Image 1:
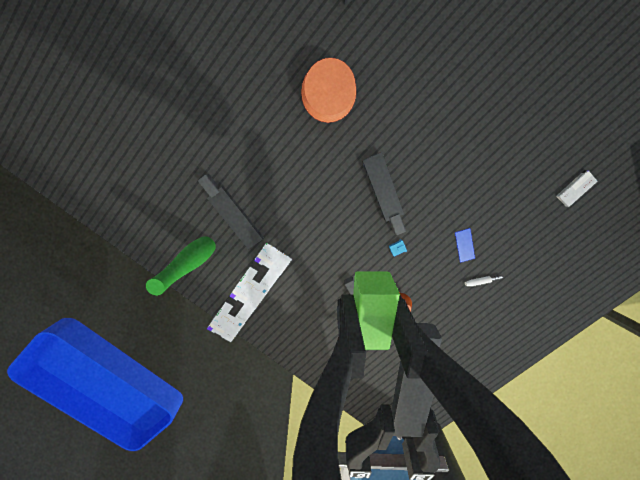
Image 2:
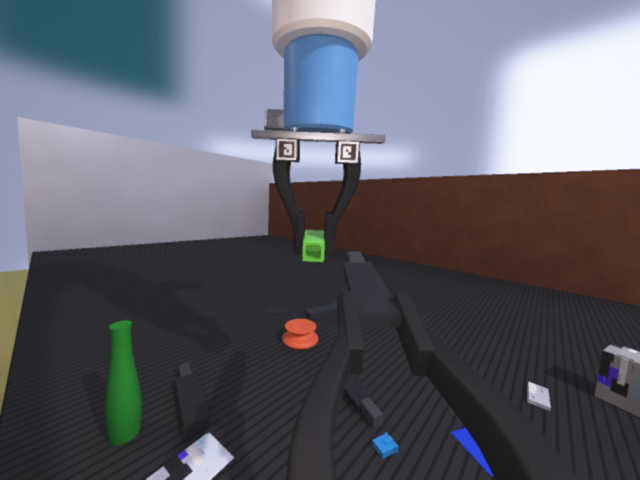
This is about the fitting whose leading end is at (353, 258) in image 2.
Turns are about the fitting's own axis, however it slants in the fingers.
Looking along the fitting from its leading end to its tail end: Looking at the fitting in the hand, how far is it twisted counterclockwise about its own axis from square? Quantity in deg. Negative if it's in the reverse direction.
0
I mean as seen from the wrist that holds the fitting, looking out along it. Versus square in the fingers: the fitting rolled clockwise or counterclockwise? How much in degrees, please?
0°
